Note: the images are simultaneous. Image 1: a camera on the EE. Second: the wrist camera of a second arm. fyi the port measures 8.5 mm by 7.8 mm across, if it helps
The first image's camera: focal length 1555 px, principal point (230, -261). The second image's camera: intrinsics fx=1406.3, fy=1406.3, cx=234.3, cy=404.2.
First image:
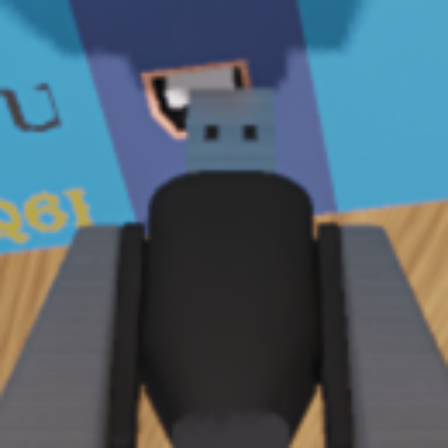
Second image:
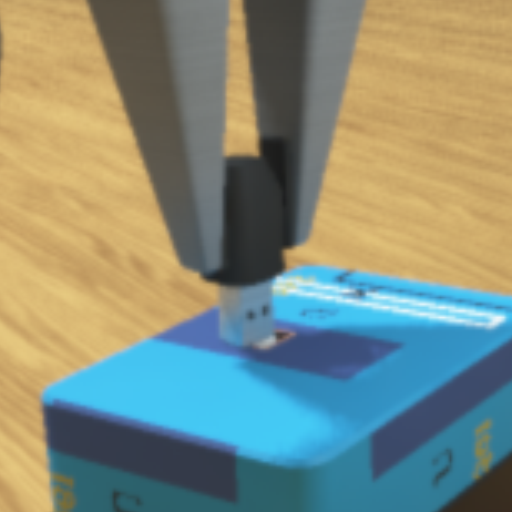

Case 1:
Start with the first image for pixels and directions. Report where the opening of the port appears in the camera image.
(201, 100)
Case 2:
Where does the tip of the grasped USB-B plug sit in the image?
(230, 113)
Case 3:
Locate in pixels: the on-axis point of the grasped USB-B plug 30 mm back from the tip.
(230, 405)
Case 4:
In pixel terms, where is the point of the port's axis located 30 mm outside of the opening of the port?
(200, 391)
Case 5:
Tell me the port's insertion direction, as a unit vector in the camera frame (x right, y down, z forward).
[-0.01, -0.56, 0.83]
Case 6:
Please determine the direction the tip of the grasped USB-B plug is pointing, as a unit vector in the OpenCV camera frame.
[0.00, -0.56, 0.83]
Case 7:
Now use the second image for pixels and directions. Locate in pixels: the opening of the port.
(261, 337)
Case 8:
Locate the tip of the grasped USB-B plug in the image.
(244, 338)
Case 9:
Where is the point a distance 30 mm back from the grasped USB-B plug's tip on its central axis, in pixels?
(238, 176)
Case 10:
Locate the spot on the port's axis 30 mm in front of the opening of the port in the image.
(254, 176)
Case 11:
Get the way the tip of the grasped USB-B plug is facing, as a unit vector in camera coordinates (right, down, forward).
[0.04, 0.93, 0.38]
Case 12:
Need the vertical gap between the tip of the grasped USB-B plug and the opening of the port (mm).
0.2 mm
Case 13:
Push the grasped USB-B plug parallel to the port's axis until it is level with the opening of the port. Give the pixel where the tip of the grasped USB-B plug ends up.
(245, 339)
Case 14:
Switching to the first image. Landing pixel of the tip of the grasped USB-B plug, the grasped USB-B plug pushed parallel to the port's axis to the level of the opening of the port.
(230, 111)
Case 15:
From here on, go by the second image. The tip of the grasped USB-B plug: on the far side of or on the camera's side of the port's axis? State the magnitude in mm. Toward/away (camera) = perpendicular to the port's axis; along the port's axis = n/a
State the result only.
camera's side, 0.8 mm
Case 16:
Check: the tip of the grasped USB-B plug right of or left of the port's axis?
left
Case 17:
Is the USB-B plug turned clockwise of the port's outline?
Yes.
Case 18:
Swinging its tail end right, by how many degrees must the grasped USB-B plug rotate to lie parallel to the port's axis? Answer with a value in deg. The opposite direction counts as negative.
0
